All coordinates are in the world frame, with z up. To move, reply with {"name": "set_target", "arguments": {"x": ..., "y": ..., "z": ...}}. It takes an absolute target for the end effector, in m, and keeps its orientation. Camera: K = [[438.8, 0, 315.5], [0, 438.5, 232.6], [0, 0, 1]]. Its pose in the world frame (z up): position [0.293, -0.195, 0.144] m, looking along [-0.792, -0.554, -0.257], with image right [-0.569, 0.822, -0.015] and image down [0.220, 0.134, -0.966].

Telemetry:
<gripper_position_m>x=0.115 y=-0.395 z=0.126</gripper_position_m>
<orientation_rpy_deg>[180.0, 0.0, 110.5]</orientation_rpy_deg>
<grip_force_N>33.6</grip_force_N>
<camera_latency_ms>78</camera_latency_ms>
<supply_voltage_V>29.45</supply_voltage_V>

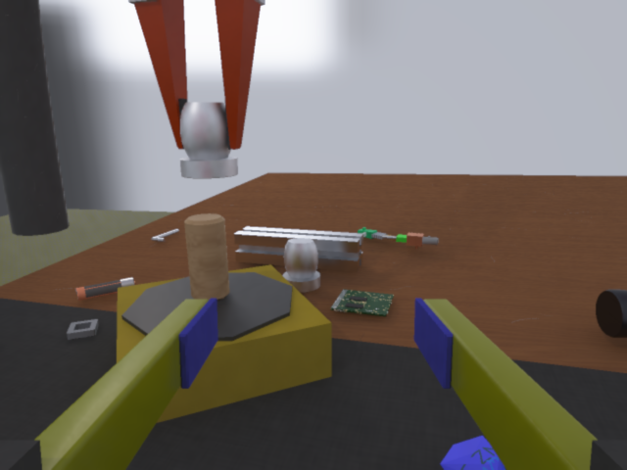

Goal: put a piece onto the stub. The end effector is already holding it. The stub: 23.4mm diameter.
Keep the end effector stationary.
{"name": "set_target", "arguments": {"x": 0.115, "y": -0.395, "z": 0.126}}

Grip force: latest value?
33.6 N
